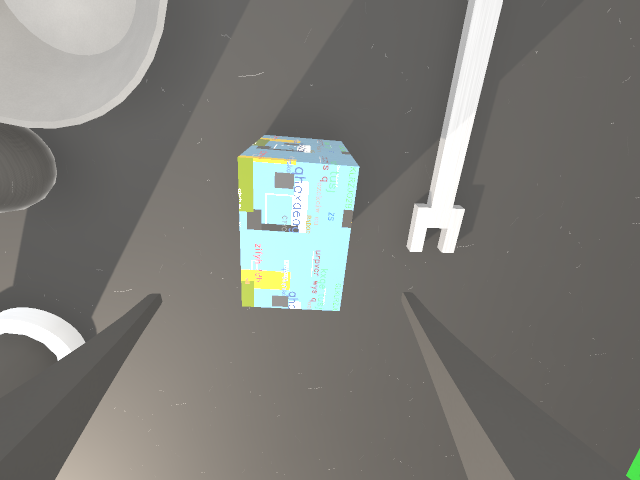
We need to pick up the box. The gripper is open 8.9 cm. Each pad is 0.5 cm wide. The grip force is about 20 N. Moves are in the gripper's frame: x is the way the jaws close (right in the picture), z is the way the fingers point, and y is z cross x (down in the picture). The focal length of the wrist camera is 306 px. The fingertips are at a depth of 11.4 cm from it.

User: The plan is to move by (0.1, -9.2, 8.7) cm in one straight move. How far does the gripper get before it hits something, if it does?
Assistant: All the way

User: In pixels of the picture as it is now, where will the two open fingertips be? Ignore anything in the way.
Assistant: (202, 40) and (379, 44)
